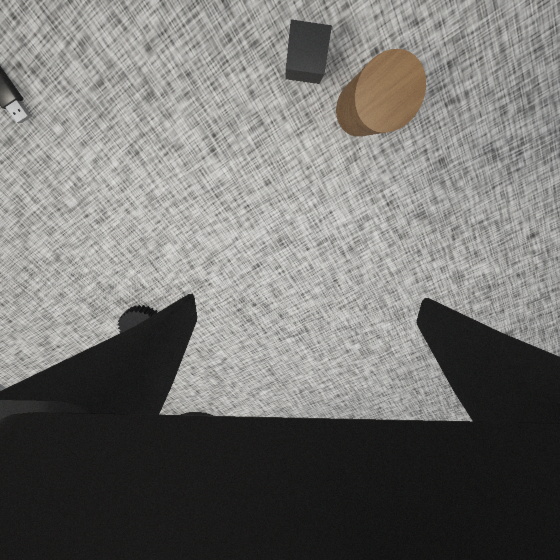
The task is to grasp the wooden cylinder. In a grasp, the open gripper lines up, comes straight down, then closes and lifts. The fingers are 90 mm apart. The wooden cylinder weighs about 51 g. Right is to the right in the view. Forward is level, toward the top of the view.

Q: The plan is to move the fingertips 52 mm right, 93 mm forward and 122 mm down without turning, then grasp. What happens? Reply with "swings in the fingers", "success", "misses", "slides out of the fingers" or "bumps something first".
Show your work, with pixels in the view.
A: Open fingertips: (310, 89) and (448, 90)
Their height above the table: 42 mm
Way in: clear.
The fingers overlap it by 24 mm from their tips.
Width at the pads: 40 mm
Once gripped, the pads press on it head-on.
Weight: about 51 g
Center of mass: (373, 101), 5 mm horizontally from the middle of where it's gripped
The pads can hold that.
Answer: success

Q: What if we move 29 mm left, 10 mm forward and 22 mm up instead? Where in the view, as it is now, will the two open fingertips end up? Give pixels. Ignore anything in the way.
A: (79, 315) and (364, 320)

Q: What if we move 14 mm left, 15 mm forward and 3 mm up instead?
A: (151, 276) and (392, 280)

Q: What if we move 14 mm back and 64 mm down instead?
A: (228, 273) and (369, 275)

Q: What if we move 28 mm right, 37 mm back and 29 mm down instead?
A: (270, 335) and (432, 338)

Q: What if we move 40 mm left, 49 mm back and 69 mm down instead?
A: (177, 314) and (303, 316)

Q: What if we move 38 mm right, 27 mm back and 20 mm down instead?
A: (288, 332) and (464, 335)

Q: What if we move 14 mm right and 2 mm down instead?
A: (231, 305) and (451, 309)
